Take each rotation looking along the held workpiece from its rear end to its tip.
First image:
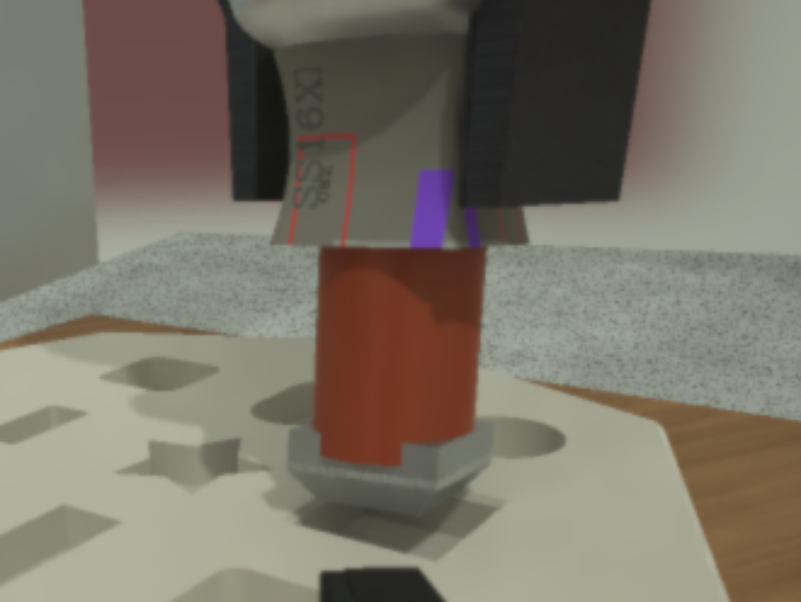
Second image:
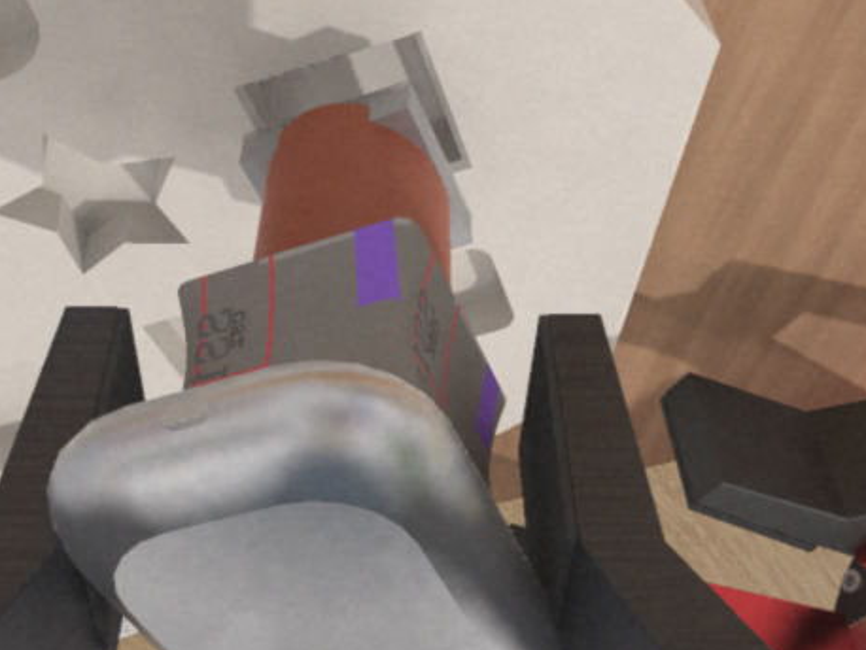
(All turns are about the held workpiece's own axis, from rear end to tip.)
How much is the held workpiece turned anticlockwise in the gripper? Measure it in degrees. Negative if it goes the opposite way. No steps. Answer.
24
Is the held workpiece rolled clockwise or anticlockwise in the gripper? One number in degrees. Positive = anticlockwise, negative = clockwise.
24
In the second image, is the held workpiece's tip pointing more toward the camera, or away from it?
away
